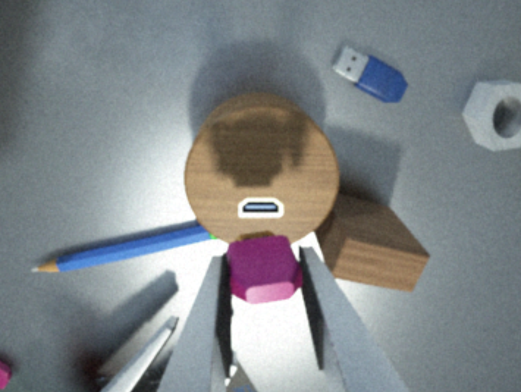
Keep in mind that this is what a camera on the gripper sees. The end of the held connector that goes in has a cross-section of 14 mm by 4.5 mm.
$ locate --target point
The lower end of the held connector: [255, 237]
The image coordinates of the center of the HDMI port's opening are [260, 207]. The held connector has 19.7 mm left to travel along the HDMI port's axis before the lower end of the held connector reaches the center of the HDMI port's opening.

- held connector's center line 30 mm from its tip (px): [268, 287]
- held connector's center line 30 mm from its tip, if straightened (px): [258, 288]
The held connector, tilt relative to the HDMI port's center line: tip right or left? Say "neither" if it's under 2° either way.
left
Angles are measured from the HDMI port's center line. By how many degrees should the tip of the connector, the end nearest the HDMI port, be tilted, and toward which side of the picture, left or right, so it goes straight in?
5.3° to the right
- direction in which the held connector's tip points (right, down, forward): [-0.13, -0.27, 0.95]
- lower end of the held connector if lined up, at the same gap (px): [263, 230]
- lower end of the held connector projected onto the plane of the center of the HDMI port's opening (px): [253, 214]
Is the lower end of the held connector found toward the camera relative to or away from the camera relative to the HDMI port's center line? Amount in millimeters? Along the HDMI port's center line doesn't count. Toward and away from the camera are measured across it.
away, 2.5 mm
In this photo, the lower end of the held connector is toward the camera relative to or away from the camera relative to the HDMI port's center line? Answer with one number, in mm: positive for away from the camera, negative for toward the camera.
2.5
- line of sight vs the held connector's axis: 28.6°
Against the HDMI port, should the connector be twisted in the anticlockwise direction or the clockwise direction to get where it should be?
clockwise
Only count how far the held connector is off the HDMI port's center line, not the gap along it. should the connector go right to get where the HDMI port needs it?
yes
